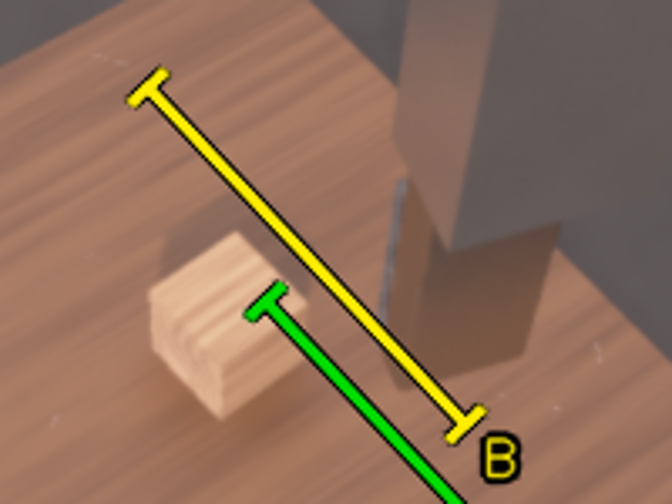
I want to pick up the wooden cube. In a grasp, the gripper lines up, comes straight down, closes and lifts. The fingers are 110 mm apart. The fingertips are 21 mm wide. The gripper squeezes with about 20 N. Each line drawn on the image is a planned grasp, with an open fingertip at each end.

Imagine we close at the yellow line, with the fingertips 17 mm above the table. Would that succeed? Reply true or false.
false
